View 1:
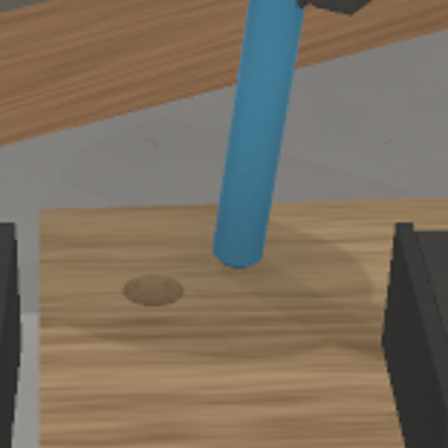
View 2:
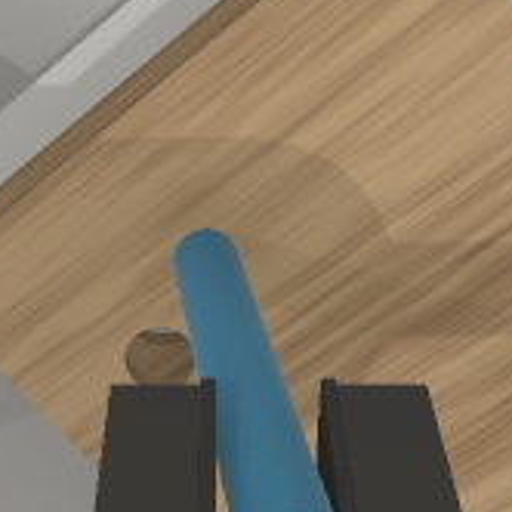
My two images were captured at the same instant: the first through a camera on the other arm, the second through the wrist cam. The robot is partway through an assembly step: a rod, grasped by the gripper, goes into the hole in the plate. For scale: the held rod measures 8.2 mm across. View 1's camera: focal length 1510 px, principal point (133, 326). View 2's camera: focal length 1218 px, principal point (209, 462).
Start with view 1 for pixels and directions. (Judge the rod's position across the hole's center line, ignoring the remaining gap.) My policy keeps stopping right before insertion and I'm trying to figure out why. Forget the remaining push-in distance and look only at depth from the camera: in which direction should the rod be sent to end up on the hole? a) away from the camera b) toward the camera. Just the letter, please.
b

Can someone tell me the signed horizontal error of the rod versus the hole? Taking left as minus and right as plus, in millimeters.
+13.0 mm

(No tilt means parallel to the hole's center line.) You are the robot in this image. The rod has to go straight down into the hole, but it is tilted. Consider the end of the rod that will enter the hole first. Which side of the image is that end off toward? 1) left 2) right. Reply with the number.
1
